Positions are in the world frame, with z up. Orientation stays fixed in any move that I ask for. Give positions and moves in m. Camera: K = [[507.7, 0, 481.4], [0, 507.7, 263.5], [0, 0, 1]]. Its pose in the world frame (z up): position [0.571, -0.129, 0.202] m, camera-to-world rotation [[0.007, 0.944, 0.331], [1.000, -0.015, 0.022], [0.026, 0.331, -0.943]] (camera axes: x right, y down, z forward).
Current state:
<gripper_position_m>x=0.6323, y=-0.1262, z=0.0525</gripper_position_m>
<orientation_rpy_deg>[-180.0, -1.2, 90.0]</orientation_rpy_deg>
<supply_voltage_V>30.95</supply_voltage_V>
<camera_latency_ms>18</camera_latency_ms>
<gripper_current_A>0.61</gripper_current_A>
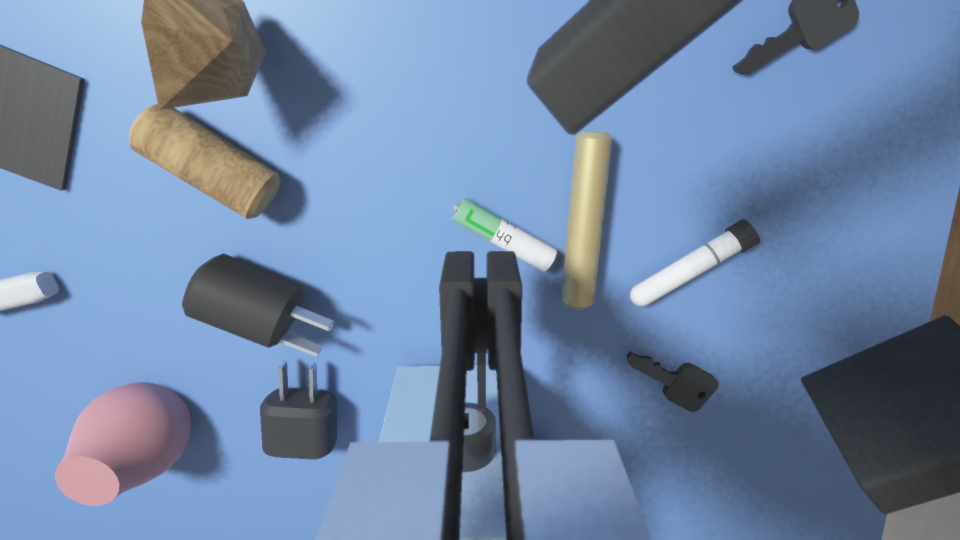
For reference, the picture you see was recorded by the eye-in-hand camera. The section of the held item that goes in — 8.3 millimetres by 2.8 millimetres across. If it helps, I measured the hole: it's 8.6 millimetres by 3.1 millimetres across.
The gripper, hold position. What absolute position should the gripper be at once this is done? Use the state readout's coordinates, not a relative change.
x=0.6323, y=-0.1262, z=0.0525

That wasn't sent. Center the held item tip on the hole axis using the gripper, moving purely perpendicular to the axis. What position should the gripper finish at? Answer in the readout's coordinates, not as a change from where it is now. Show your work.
Now at x=0.6323, y=-0.1262, z=0.0525
Move by x=0.0000, y=-0.0059, z=0.0046
x: 0.6323 + 0.0000 = 0.6323
y: -0.1262 - 0.0059 = -0.1321
z: 0.0525 + 0.0046 = 0.0571
Final answer: x=0.6323, y=-0.1321, z=0.0571

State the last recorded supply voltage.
30.95 V
